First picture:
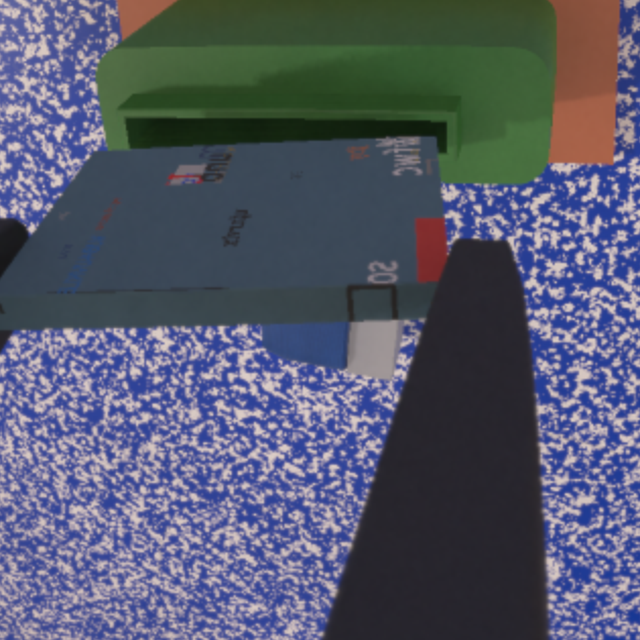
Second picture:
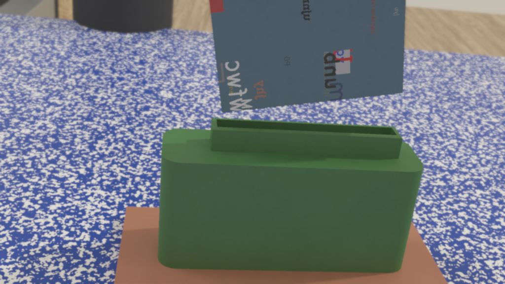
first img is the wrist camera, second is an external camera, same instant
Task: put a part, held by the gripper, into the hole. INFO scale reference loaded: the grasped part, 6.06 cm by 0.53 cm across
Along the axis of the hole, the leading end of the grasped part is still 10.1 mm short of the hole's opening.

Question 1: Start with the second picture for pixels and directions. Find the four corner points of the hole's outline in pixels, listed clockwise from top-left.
(216, 119), (391, 127), (397, 135), (217, 126)
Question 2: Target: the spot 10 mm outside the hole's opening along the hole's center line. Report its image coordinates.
(310, 100)
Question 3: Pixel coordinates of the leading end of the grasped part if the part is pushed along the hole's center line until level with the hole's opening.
(307, 127)
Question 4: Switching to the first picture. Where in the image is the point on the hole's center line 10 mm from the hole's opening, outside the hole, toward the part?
(263, 156)
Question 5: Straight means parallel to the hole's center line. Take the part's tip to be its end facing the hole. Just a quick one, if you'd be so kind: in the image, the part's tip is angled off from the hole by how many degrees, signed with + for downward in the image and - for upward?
+2.9°
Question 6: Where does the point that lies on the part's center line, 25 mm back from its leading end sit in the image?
(241, 216)
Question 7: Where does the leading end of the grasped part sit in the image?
(262, 157)
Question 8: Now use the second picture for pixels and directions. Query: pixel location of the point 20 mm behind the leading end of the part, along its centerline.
(309, 43)
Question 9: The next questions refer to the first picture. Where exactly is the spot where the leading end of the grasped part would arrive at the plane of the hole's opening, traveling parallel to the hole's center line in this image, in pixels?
(278, 134)
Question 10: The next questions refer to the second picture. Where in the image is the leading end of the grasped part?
(311, 99)
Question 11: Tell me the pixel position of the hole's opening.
(307, 127)
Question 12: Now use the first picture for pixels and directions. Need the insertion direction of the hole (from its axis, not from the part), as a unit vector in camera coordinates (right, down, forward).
[0.10, -0.46, 0.88]
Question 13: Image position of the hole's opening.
(279, 134)
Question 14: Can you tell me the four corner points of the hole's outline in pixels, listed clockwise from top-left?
(124, 117), (446, 121), (447, 154), (129, 148)
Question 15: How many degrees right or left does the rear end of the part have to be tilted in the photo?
9.9° left.
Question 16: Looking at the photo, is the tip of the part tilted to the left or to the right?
To the left.
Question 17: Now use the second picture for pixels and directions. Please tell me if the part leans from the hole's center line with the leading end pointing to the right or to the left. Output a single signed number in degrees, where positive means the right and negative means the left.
9.1
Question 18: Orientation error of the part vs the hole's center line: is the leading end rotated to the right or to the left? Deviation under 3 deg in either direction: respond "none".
Right
